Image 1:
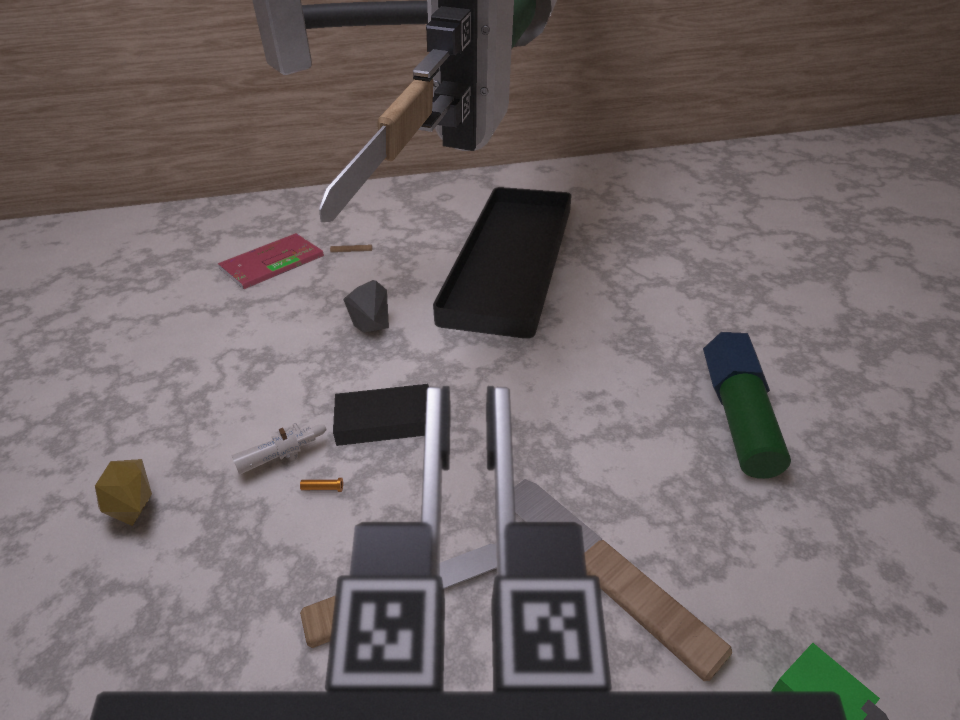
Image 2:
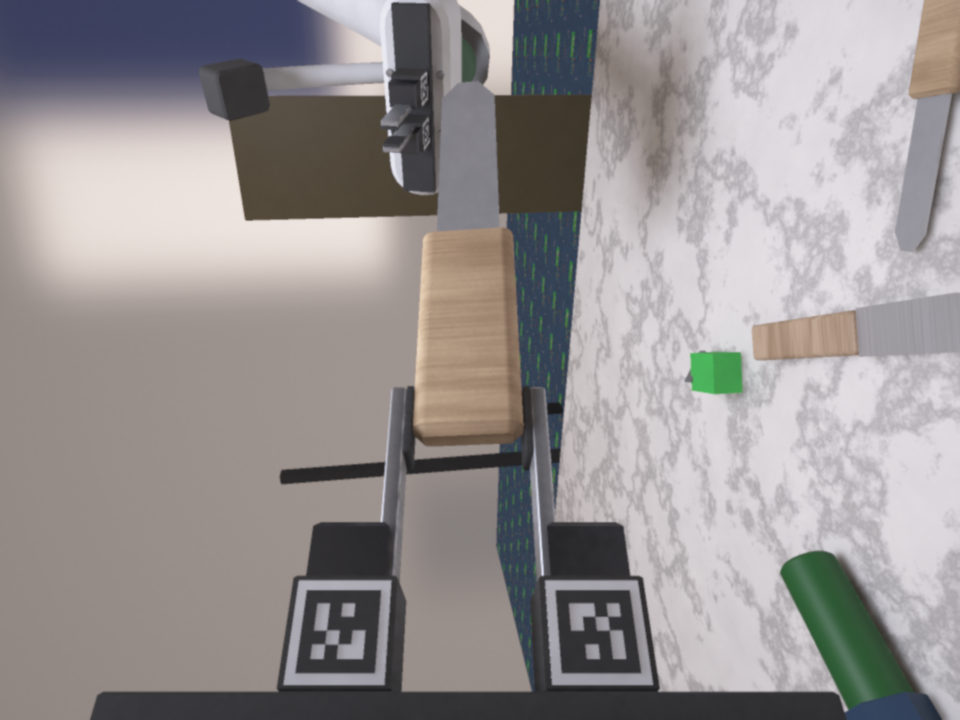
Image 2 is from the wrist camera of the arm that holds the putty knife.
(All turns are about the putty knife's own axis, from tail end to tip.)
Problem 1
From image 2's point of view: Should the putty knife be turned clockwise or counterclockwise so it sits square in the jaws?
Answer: Clockwise
